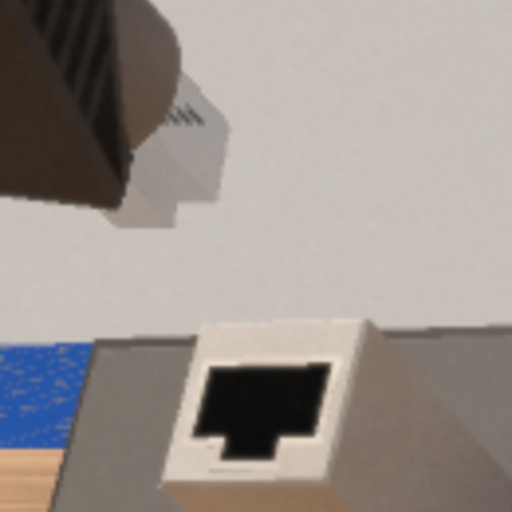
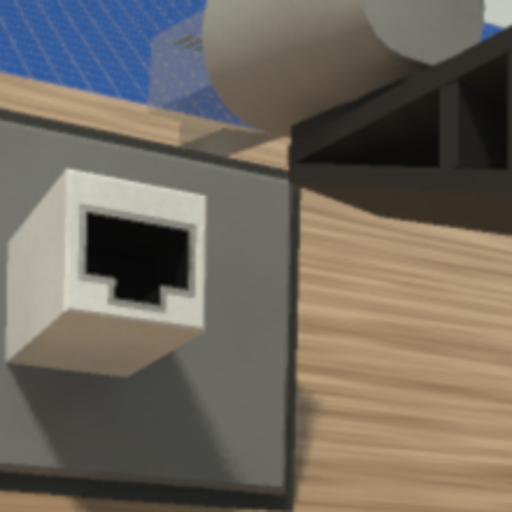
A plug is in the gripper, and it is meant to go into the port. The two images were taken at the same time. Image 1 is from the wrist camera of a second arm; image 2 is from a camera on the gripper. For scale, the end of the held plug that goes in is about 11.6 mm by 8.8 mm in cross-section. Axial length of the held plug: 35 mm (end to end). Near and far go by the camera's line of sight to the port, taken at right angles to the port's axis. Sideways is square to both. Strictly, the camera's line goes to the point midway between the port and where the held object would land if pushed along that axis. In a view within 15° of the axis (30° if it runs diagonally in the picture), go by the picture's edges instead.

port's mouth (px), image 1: x=261, y=401
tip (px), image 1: x=158, y=164
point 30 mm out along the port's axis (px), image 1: x=87, y=219
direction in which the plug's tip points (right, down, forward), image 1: [0.41, 0.31, 0.86]
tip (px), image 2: x=204, y=92
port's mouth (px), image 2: x=138, y=251
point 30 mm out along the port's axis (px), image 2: x=236, y=167
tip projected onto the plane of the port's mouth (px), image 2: x=136, y=164
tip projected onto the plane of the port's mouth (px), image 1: x=282, y=300
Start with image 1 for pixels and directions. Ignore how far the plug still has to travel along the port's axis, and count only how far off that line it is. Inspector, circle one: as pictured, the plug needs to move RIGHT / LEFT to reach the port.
Left
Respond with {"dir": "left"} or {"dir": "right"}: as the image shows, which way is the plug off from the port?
{"dir": "right"}
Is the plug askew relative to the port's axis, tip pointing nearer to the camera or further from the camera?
further
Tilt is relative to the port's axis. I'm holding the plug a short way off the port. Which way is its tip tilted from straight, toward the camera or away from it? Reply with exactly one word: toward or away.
away
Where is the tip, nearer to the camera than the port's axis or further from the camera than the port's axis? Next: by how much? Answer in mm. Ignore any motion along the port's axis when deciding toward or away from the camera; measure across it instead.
6.5 mm further
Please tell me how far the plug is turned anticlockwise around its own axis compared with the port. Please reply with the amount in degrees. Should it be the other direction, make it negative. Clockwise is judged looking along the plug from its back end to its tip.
1
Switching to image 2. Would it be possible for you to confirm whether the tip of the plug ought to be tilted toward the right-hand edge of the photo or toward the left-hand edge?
It ought to be tilted toward the right-hand edge.
